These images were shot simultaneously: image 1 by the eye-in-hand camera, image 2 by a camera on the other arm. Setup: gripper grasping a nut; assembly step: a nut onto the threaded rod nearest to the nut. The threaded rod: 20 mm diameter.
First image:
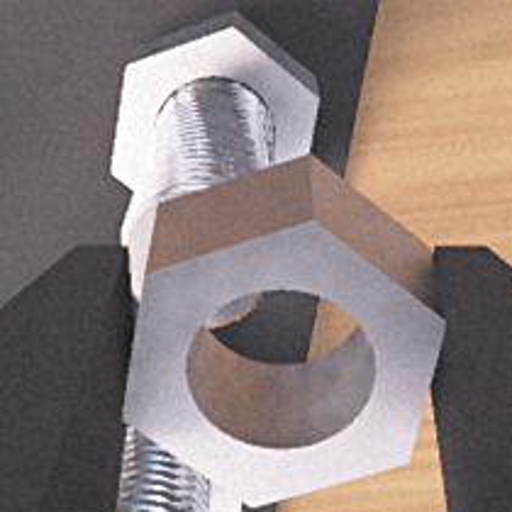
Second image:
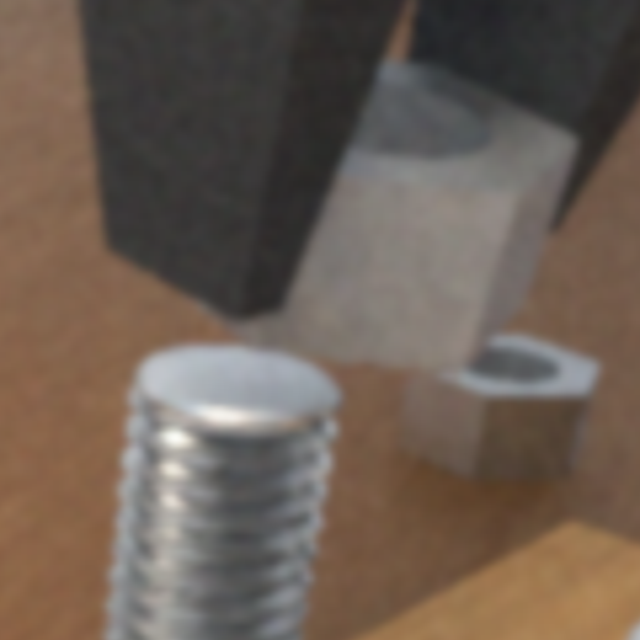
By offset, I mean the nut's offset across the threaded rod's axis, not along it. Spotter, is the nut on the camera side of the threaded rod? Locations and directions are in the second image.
No
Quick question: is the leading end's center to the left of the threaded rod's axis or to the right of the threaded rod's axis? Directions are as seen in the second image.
Right
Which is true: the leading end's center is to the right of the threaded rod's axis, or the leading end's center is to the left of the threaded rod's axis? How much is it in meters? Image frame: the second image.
Right, 0.007 m
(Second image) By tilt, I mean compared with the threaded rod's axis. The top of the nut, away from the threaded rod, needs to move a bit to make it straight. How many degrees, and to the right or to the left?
6° to the left
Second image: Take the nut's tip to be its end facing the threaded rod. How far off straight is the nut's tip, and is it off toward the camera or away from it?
5°, away from the camera
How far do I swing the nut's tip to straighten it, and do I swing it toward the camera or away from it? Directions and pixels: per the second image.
5°, toward the camera
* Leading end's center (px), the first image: [280, 292]
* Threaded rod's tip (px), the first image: [197, 259]
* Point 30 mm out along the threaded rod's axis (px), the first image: [183, 362]
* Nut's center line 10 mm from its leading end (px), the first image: [280, 337]
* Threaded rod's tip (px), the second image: [237, 378]
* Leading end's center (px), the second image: [331, 288]
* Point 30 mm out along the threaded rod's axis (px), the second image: [281, 54]
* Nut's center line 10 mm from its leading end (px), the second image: [358, 188]
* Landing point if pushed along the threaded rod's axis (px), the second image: [319, 362]
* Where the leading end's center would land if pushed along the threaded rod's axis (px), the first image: [280, 270]
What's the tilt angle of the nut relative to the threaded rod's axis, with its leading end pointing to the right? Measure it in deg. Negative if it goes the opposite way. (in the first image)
0
